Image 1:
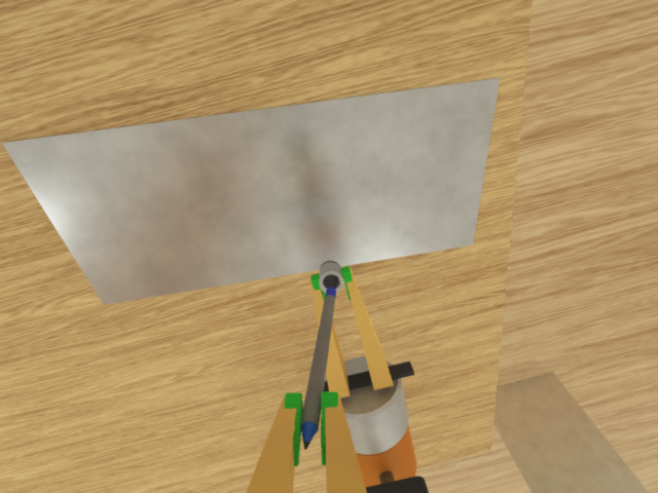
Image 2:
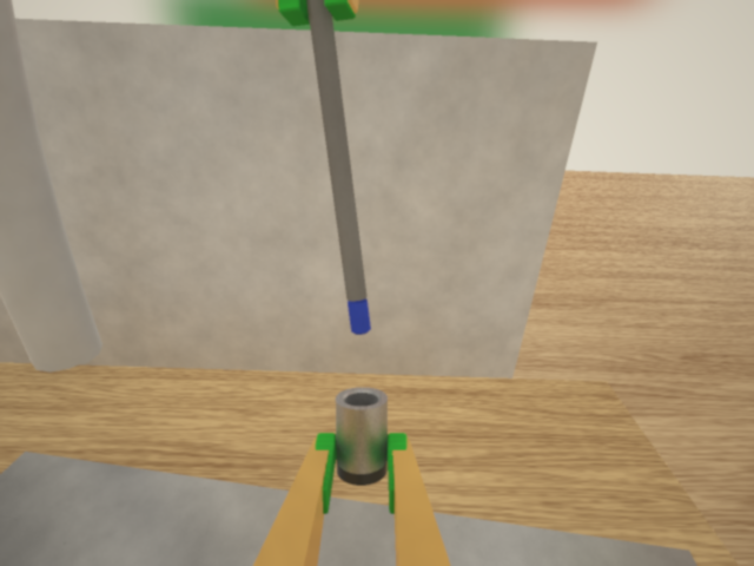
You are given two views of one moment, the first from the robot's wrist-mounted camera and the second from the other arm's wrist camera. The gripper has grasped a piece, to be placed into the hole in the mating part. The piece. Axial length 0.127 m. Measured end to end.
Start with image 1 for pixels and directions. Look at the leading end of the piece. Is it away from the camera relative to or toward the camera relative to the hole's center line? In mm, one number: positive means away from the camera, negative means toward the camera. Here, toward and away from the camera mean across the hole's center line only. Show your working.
Image 1: leading end at [331, 291], hole at [331, 282]
Image 2: leading end at [361, 332], hole at [361, 397]
Let g be the gap along the axis, d the offset away from image 1's camera, and s the offset to the right in image 1
s ≈ -0.5 mm
In image 1 it looks 5.8 mm out along the axis: 0.35 g + 0.94 d = 5.8
In image 2 it looks 22.6 mm out along the axis: 0.91 g - 0.4 d - 0.09 s = 22.6
Solving: g = 23.6 mm, d = -2.6 mm
Final answer: -2.6
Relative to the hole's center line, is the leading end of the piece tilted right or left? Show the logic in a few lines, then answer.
Leading end at [331, 291]
50 mm back along its center line: [324, 330]
If it were straight, that would be at [333, 324]
The difference has a component of 9.1 px left
At about 1.77 px/mm, that's 9.1 / 1.77 = 5.1 mm
Its back end leans asin(5.1 / 50) = 6° that way, so its leading end points right
Final answer: right
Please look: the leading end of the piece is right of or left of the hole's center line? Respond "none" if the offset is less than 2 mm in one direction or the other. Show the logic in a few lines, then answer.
Leading end at [331, 291], hole at [331, 282]
Gap along the axis ≈ 23.7 mm
Pushed straight in, it lands at [330, 279]
Its miss has a component of 0.7 px left
Scale that way ≈ 1.3 px/mm
Offset = 0.7 / 1.3 = 0.5 mm
Final answer: none
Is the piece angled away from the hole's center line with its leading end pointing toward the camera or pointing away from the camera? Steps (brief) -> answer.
Leading end at [331, 291]
50 mm back along its center line: [324, 330]
If it were straight, that would be at [333, 324]
The difference has a component of 5.9 px away from the camera
At about 1.62 px/mm, that's 5.9 / 1.62 = 3.6 mm
Its back end leans asin(3.6 / 50) = 4° that way, so its leading end points toward the camera
Final answer: toward
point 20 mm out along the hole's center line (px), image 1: [332, 292]
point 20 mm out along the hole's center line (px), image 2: [361, 344]
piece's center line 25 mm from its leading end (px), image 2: [352, 264]
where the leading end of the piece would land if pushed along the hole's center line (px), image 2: [361, 394]
